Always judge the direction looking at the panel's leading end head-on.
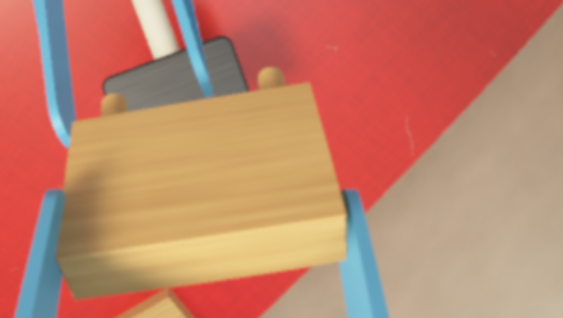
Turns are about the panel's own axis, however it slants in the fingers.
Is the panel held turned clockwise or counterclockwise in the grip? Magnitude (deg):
10 deg clockwise

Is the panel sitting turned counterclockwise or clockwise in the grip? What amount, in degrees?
10 deg clockwise
